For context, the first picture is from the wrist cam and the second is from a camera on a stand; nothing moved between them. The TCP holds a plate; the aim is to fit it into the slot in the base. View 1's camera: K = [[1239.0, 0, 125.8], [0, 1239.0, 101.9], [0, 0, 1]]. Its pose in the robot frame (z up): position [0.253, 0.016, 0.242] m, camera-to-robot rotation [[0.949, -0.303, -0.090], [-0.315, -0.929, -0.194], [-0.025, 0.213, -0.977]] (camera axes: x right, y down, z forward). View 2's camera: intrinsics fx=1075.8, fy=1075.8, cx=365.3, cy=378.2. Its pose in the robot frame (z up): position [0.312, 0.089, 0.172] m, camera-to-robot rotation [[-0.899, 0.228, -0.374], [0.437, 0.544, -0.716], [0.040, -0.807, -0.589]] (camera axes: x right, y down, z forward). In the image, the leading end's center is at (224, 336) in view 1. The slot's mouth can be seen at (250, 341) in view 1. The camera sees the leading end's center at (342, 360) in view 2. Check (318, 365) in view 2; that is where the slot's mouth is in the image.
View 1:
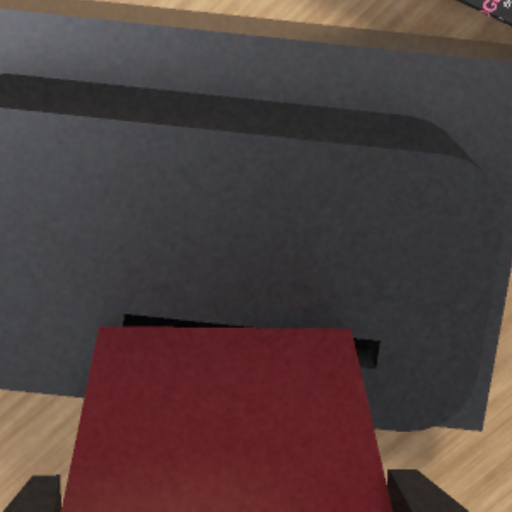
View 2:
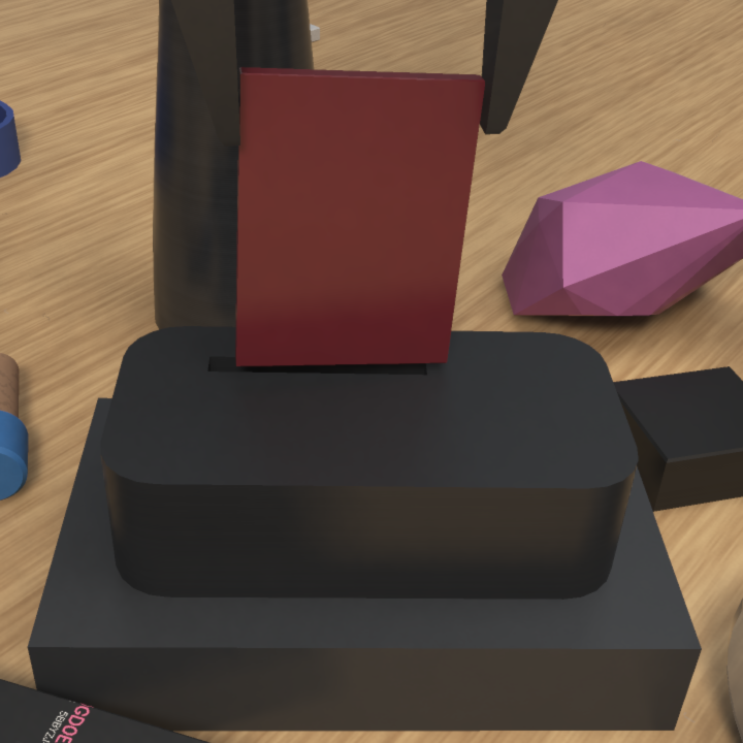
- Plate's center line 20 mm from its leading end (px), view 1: (224, 398)
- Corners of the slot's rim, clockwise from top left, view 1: (124, 313), (380, 340), (376, 369), (120, 342)
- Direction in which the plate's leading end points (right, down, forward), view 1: [0.07, -0.27, 0.96]
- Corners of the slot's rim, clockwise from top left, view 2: (209, 356), (425, 359), (427, 374), (207, 371)
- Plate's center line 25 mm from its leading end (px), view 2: (351, 242)
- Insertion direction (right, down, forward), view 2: [-0.04, 0.81, 0.59]
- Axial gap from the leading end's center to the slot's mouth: 2 mm
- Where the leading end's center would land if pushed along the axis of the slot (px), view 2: (341, 369)
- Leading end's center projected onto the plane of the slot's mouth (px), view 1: (223, 331)

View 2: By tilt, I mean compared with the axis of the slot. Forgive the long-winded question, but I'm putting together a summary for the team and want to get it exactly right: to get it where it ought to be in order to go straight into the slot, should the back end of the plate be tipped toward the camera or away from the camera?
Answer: Toward

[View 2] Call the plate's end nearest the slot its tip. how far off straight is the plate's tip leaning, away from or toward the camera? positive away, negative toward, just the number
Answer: -4°

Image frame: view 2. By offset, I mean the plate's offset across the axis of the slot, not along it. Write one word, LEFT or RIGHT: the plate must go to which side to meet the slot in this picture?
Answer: LEFT

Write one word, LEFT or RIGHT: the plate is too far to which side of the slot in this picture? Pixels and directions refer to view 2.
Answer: RIGHT

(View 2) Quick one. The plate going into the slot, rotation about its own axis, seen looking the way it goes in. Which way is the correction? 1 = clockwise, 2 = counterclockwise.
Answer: 1

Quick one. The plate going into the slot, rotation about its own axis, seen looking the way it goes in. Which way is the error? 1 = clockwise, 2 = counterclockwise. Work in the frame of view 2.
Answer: 2

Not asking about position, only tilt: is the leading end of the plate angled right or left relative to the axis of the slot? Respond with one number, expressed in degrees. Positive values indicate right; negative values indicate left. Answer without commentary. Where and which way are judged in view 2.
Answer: -2

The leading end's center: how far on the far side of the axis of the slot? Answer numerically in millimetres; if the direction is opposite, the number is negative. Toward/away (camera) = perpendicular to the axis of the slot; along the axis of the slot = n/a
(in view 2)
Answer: -1

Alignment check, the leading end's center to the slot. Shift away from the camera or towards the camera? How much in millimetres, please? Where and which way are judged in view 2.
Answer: 1 mm away
